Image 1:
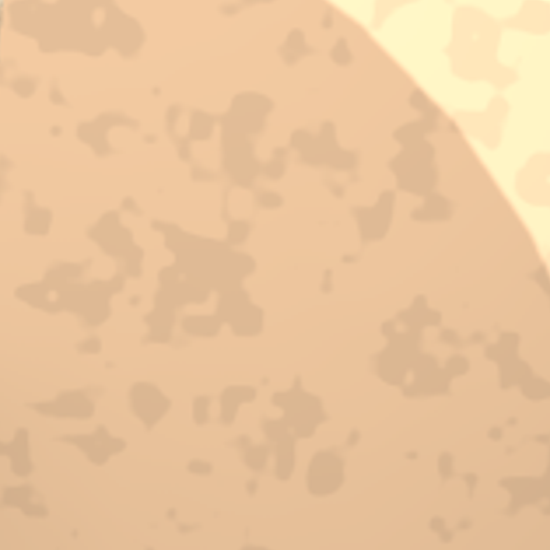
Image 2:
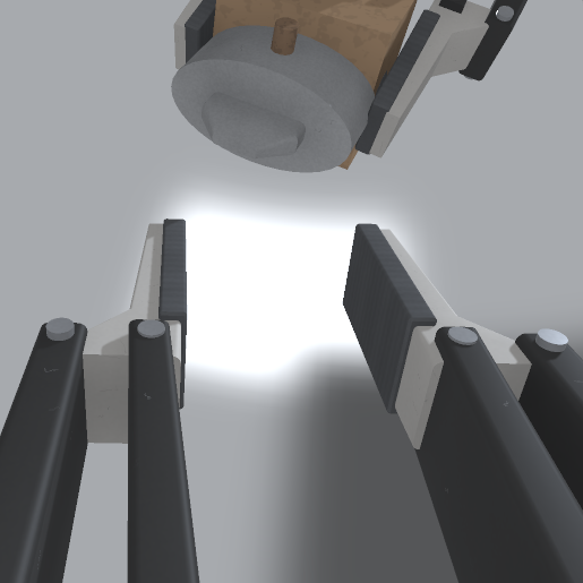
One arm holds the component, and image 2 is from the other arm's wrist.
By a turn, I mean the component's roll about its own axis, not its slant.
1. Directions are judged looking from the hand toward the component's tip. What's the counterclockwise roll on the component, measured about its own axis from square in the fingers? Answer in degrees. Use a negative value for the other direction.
-4

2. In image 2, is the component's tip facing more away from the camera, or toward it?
toward

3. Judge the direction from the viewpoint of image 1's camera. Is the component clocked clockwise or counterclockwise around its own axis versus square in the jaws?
clockwise

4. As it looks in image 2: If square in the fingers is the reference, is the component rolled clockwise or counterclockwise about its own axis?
counterclockwise

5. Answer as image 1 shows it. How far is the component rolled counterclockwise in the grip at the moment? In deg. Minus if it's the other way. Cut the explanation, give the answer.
-4

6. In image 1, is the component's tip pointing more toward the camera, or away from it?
away
